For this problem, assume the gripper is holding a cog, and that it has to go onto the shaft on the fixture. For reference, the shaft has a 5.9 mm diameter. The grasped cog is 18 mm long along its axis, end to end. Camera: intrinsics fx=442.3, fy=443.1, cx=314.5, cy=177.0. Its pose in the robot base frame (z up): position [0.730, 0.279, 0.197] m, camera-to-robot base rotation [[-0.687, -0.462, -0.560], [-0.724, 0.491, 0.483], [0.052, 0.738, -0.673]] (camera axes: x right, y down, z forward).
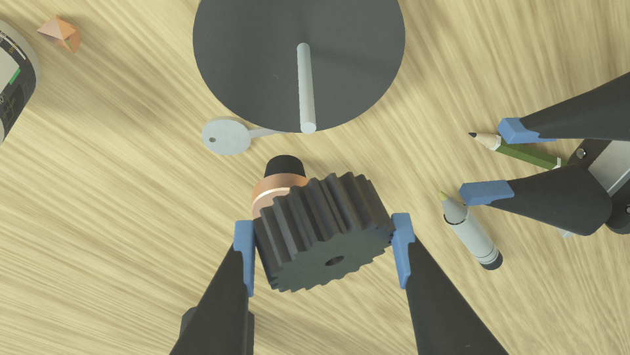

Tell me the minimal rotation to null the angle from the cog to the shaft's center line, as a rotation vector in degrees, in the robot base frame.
[-6, 20, 0]
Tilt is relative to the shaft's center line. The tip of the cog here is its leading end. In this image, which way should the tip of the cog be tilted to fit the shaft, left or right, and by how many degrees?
Right, 18 degrees
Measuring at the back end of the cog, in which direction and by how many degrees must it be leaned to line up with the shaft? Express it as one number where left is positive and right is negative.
+18°
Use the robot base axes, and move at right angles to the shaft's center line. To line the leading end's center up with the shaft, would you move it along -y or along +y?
-y
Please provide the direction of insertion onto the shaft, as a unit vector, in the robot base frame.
[0.00, 0.00, -1.00]
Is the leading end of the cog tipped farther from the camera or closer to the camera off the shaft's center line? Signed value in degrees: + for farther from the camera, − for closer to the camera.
-12
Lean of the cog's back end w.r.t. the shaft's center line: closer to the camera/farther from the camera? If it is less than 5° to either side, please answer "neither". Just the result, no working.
Farther
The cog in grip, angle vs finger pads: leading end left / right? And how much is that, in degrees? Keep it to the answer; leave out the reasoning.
Left, 18°
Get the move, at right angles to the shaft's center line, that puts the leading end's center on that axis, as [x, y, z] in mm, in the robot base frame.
[0.9, -0.9, 0.0]
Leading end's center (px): (313, 210)
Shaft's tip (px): (308, 128)
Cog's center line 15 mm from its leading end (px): (330, 252)
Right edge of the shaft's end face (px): (316, 127)
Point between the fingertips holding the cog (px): (322, 224)
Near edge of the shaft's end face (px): (308, 122)
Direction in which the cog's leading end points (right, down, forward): [-0.36, -0.80, 0.48]
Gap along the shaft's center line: 38 mm
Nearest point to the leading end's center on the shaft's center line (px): (313, 208)
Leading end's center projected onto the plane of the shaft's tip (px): (308, 130)
